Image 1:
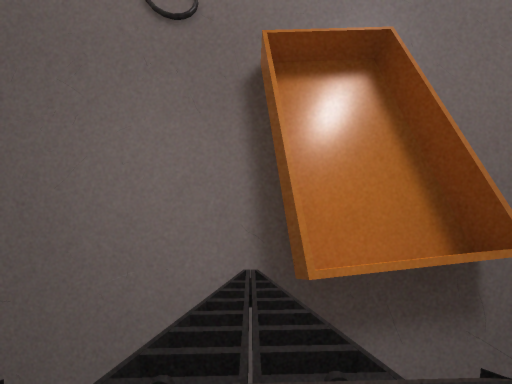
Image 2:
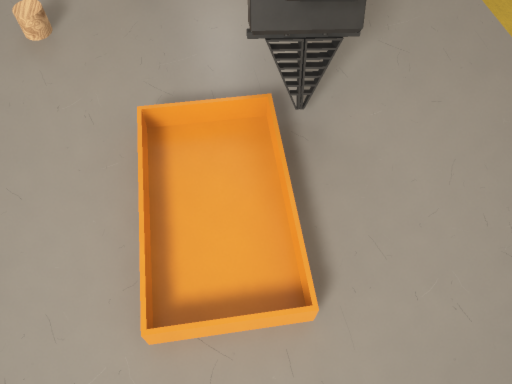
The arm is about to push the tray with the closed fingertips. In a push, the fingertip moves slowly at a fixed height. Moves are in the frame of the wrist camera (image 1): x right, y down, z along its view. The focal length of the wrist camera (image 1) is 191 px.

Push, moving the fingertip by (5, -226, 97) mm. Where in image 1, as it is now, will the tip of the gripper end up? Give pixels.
(257, 30)

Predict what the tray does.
It slides along with almost no turn.

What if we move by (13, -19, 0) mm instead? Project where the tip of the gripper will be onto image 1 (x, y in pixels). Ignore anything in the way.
(272, 241)

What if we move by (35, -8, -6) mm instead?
(312, 264)
